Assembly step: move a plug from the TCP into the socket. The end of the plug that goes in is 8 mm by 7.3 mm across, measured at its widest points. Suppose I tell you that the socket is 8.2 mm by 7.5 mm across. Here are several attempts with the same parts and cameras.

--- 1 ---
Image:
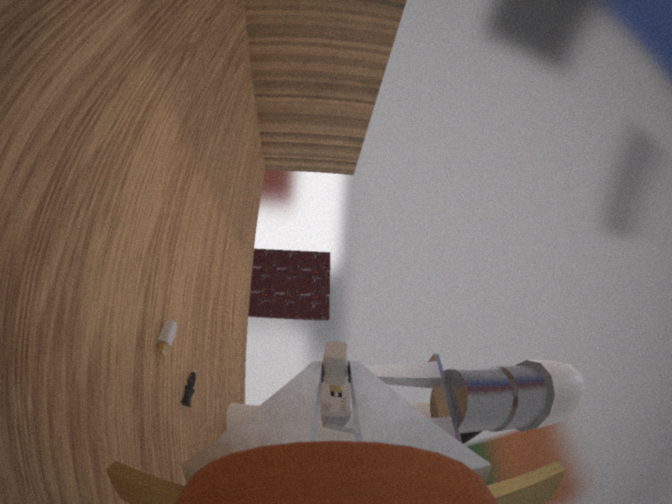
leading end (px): (336, 387)
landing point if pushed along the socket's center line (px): (336, 394)
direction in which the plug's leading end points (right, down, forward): [0.01, 0.85, 0.52]

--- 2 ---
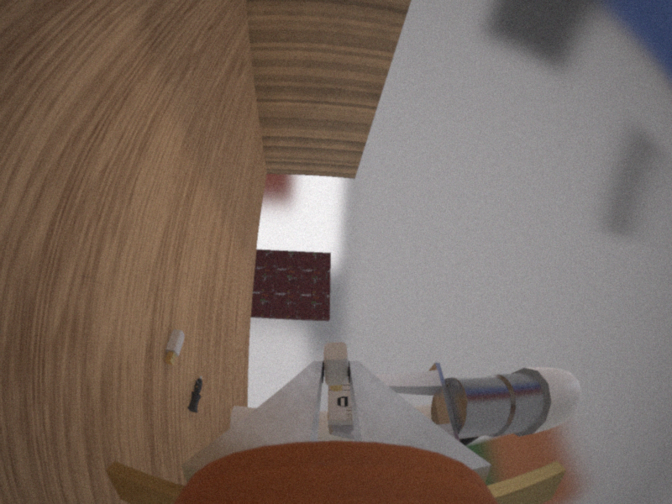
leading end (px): (335, 386)
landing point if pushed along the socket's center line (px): (335, 401)
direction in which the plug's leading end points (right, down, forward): [0.00, 0.83, 0.55]

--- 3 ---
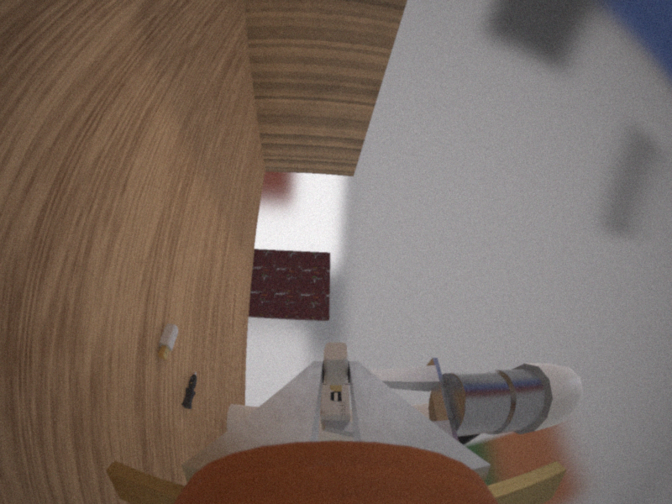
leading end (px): (336, 386)
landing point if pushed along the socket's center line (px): (336, 396)
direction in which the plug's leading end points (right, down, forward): [0.00, 0.83, 0.56]

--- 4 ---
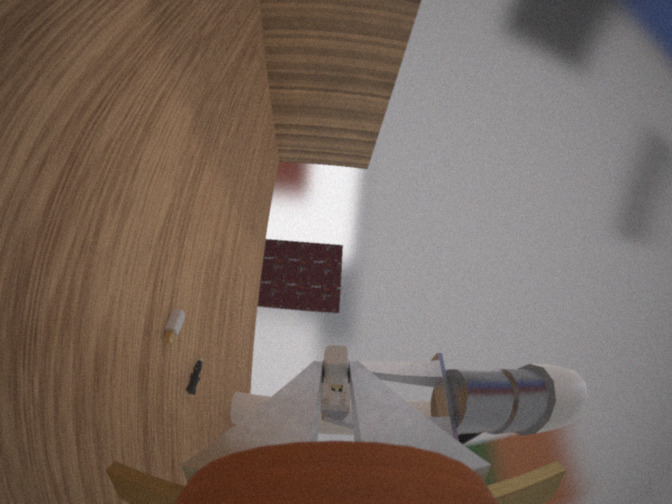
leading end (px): (335, 383)
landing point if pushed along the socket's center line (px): (335, 389)
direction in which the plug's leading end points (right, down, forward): [-0.01, 0.76, 0.65]

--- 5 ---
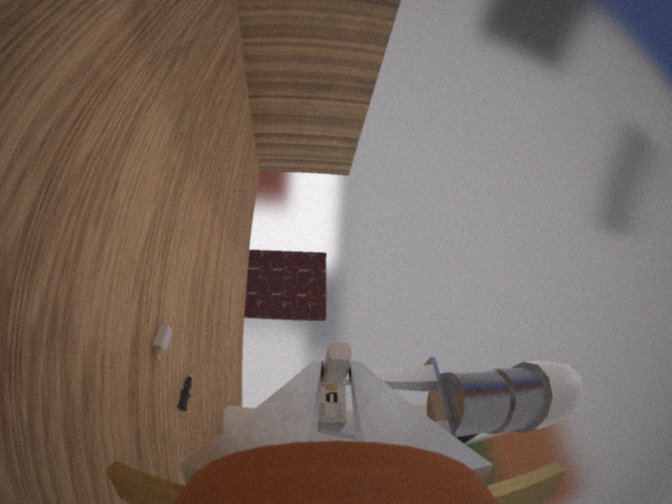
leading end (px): (330, 386)
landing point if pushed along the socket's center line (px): (331, 393)
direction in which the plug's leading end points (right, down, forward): [-0.14, 0.83, 0.55]
